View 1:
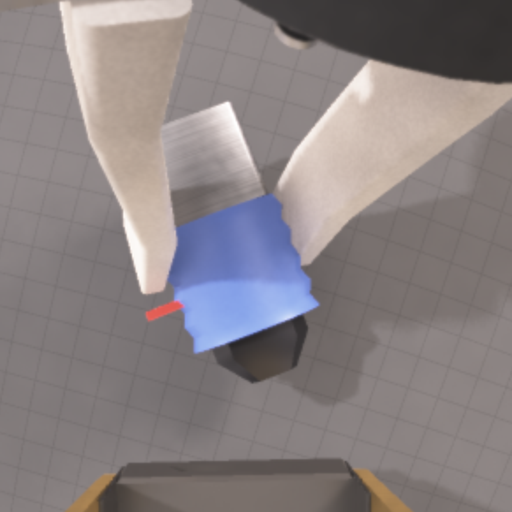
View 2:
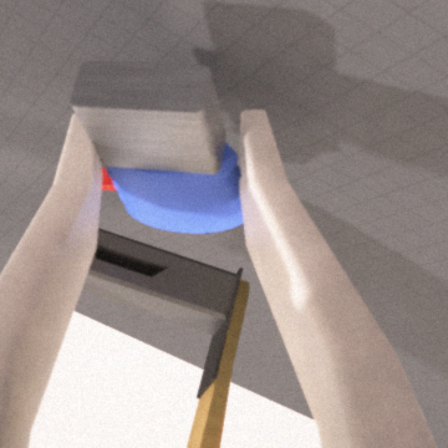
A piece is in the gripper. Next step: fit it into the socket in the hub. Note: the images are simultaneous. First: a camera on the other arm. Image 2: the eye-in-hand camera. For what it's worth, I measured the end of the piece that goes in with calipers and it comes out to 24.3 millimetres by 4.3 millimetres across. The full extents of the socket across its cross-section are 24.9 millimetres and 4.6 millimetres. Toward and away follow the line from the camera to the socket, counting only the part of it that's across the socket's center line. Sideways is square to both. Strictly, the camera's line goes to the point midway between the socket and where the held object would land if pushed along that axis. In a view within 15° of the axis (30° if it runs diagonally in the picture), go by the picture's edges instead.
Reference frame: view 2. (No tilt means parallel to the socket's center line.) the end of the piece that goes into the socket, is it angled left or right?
right

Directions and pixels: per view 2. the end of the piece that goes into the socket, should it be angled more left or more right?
left

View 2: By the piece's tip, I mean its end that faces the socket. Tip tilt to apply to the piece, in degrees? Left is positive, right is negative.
+20°

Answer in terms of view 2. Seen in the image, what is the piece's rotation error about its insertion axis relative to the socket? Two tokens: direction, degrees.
anticlockwise 6

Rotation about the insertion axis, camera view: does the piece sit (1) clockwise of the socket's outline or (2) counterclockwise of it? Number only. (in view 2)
2

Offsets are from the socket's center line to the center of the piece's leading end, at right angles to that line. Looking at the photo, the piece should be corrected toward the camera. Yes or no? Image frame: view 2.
Yes

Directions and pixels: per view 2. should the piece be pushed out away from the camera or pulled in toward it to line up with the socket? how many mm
pulled in toward the camera, 8.7 mm

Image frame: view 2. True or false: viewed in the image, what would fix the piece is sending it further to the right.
False

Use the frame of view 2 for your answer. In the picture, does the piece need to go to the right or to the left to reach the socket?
It needs to go to the left.

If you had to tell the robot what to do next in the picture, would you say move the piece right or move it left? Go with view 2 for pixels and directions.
I'd say move it left.
